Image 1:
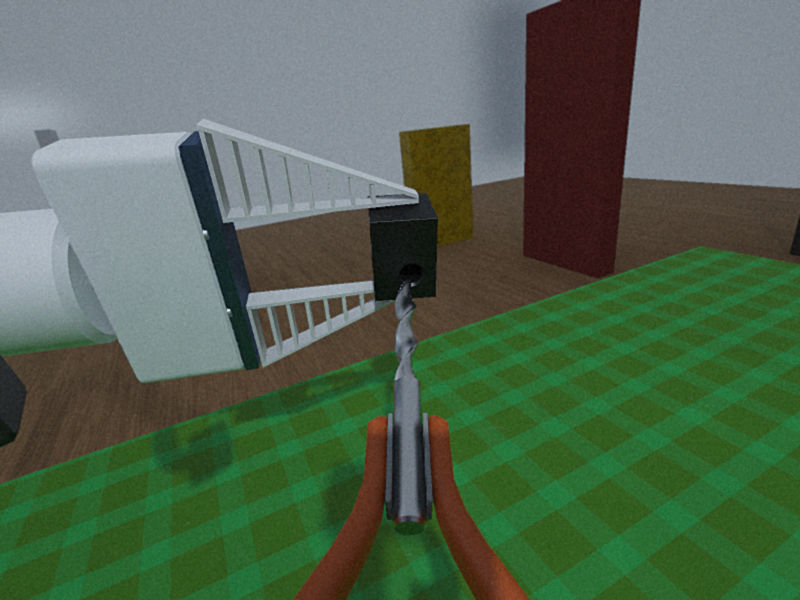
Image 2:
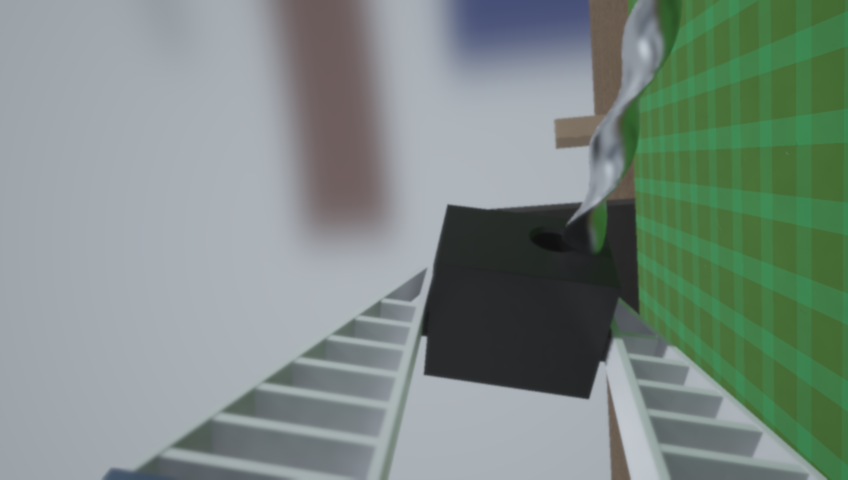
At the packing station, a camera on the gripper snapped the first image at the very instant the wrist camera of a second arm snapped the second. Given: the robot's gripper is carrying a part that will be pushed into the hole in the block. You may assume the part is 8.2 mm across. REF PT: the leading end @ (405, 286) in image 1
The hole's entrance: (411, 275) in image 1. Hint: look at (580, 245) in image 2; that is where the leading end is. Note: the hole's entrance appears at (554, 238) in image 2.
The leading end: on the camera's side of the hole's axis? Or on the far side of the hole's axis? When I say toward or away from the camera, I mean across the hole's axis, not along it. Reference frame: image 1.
Far side
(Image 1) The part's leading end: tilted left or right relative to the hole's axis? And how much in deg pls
6° right
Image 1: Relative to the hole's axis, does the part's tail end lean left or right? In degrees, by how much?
6° left
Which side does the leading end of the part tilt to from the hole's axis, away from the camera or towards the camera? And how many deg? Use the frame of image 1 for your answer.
2° towards
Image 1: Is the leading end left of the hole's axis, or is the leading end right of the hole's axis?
Left
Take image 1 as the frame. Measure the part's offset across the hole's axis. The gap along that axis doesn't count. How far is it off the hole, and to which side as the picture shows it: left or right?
3.3 mm to the left
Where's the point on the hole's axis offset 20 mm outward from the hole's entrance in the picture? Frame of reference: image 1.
(418, 302)
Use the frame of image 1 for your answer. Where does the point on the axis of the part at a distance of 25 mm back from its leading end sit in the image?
(406, 325)
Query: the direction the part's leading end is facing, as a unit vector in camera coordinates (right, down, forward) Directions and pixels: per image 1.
[0.00, -0.59, 0.81]
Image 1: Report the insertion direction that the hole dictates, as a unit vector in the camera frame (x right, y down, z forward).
[-0.10, -0.54, 0.83]
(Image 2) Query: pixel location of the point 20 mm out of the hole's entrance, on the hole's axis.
(573, 148)
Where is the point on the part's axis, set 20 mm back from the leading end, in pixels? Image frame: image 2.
(608, 159)
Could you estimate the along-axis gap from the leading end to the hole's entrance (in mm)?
0.5
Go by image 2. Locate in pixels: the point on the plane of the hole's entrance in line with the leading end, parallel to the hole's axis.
(579, 247)
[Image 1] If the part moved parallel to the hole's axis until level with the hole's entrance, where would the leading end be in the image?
(405, 285)
